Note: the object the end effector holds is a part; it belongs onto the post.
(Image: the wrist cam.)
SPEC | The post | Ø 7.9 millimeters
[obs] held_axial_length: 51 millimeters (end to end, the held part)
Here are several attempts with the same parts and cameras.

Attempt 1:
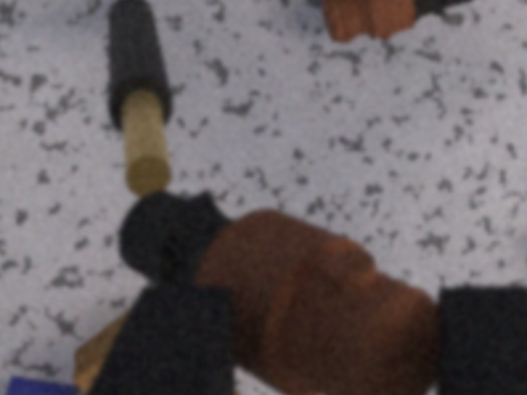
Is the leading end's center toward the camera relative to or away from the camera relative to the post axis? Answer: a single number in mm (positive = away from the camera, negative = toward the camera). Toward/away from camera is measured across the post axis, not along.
3
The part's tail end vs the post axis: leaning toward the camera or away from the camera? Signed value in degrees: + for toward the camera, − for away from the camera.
1
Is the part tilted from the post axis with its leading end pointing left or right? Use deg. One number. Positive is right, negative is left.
-31
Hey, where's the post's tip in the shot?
[148, 176]
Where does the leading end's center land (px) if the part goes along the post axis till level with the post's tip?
[149, 193]

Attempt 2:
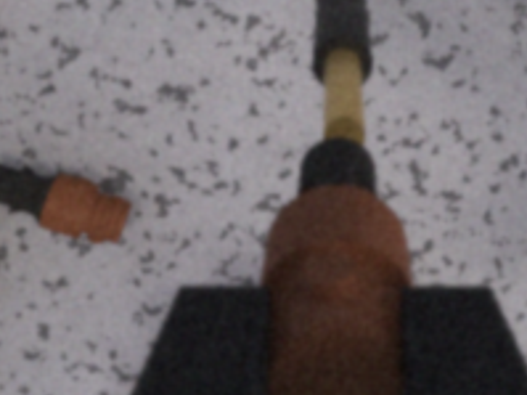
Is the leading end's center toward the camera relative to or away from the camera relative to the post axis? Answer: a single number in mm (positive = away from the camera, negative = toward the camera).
1
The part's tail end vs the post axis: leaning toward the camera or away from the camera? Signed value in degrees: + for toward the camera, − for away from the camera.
0
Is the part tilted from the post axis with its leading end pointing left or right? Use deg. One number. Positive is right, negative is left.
0
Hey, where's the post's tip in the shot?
[344, 136]
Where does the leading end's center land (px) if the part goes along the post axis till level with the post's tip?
[337, 142]

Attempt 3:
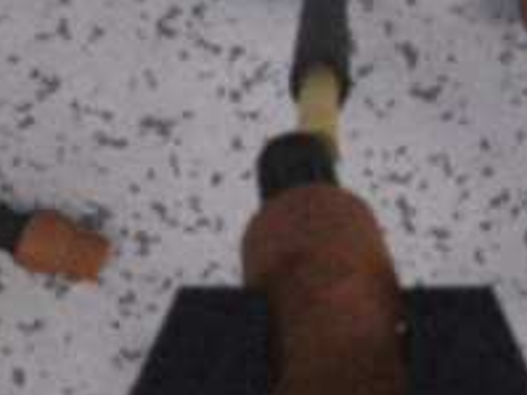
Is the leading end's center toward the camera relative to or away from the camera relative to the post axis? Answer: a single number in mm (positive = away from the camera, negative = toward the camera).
0
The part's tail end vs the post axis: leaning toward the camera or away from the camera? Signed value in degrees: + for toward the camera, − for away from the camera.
-5
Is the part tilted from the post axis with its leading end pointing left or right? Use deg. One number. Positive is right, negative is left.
-9
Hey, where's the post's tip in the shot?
[315, 151]
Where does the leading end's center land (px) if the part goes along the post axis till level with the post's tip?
[295, 152]

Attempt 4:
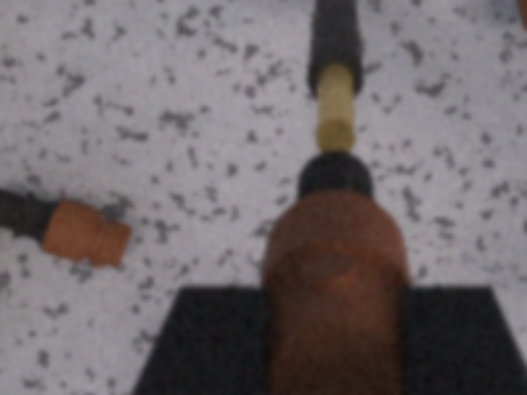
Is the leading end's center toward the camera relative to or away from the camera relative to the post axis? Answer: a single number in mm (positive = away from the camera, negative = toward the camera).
0
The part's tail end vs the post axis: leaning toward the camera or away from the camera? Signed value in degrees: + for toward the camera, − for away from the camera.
0
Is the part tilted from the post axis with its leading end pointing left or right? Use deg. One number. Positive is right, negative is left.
0
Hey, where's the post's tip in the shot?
[335, 138]
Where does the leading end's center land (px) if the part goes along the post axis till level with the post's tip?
[335, 138]

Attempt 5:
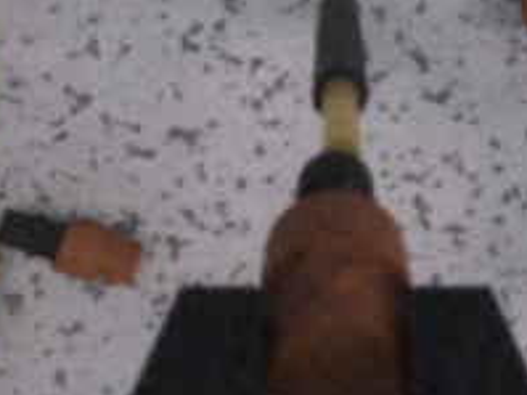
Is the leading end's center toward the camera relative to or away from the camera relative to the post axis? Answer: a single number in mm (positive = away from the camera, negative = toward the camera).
-4
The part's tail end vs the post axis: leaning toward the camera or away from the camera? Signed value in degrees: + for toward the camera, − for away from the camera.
0
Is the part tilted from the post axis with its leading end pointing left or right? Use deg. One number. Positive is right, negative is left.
0
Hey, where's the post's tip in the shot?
[341, 158]
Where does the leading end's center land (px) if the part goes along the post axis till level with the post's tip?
[335, 140]

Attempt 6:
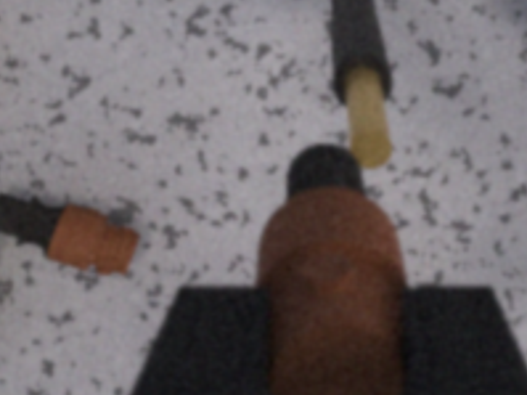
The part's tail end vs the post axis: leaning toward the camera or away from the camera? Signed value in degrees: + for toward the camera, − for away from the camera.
-2
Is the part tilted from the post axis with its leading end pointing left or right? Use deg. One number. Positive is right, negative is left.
-2
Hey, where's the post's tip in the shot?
[371, 149]
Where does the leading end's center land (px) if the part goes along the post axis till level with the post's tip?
[324, 150]

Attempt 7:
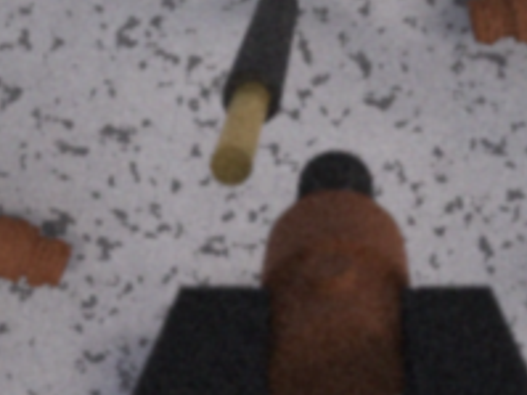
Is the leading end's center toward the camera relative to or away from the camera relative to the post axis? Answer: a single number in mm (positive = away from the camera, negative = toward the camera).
-4
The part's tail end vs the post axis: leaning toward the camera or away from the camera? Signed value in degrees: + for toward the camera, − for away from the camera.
0
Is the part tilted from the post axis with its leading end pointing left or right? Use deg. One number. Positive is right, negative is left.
0
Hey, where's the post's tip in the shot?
[231, 166]
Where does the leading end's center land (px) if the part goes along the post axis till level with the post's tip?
[335, 161]
